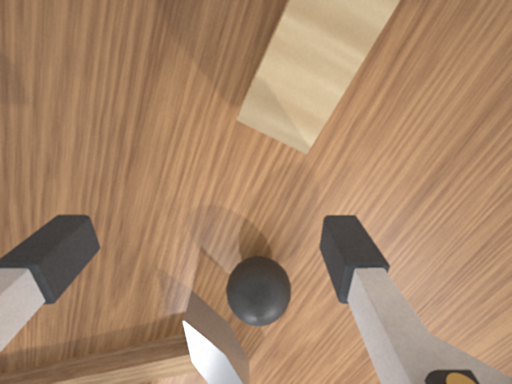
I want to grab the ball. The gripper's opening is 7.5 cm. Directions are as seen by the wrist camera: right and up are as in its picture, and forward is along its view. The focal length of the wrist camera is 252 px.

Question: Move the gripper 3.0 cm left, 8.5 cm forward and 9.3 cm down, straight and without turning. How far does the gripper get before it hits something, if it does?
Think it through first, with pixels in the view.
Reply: Path of the gripper's tip: (209, 232) to (187, 350)
Height above the table: 3.9 cm to 0.4 cm
After 4.3 cm, a finger hits the ball at (281, 301).
Answer: About 4.3 cm

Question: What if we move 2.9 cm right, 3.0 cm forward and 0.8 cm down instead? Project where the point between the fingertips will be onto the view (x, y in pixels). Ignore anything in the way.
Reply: (286, 239)

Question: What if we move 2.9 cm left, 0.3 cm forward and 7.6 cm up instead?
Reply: (128, 11)

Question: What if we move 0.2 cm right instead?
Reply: (216, 232)

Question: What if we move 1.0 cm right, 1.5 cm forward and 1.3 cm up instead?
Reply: (241, 194)

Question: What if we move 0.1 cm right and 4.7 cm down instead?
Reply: (212, 372)

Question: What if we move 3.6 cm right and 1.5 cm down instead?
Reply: (315, 276)
